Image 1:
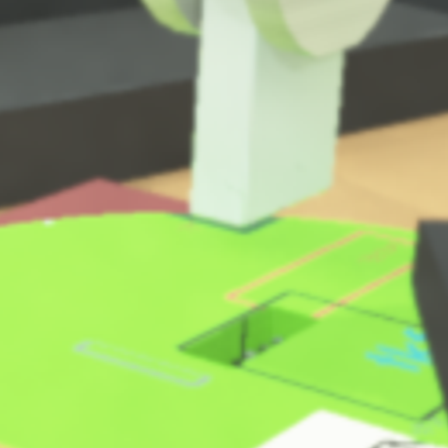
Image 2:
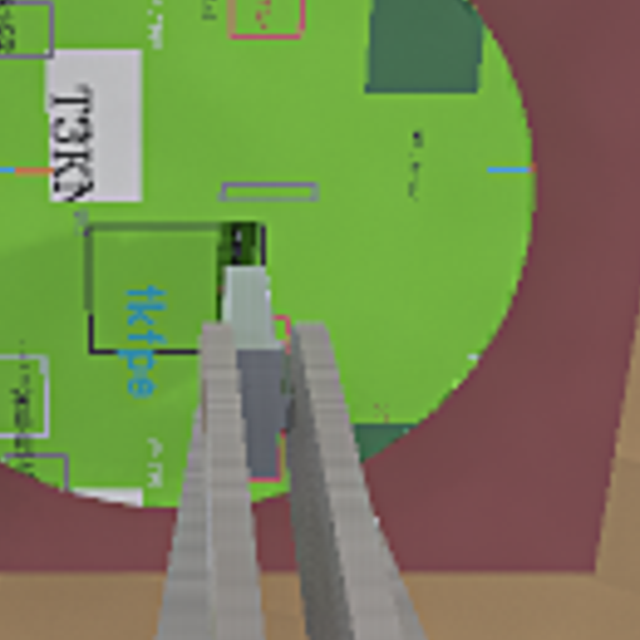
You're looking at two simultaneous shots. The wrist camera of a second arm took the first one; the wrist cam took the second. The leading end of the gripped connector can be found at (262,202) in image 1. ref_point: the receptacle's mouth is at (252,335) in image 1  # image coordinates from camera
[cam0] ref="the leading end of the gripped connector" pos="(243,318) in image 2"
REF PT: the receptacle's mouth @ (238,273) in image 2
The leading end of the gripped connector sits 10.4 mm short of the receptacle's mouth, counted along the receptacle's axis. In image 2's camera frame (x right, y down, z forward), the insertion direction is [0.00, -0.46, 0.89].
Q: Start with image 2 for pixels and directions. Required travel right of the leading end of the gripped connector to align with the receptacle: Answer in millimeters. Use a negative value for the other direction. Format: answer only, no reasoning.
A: 0.0
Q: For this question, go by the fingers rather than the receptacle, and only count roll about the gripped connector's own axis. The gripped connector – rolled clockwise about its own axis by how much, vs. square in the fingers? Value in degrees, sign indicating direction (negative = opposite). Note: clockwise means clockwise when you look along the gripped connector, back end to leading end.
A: 0.0
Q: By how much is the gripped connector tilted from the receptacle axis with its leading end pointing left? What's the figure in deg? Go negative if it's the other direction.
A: 0.1
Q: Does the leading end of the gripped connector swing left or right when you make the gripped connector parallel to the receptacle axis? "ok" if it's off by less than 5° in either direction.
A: ok
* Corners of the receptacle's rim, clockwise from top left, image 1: (177,352), (270,304), (324,319), (232,368)
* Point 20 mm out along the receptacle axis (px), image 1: (272,73)
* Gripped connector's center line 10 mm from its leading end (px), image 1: (272,68)
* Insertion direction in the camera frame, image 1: [-0.04, 0.94, 0.34]
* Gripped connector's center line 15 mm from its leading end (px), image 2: (251,391)
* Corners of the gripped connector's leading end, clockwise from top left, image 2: (223,263), (266,263), (262,370), (220,370)
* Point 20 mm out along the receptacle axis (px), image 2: (248,363)
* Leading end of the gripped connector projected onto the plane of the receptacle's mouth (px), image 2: (238,273)
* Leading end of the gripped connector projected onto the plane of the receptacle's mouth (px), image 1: (252,335)
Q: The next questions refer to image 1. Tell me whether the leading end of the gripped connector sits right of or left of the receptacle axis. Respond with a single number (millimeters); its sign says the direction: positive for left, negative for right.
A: 0.0
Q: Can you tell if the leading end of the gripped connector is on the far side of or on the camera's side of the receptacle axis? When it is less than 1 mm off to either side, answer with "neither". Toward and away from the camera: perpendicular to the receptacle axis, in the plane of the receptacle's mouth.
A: neither
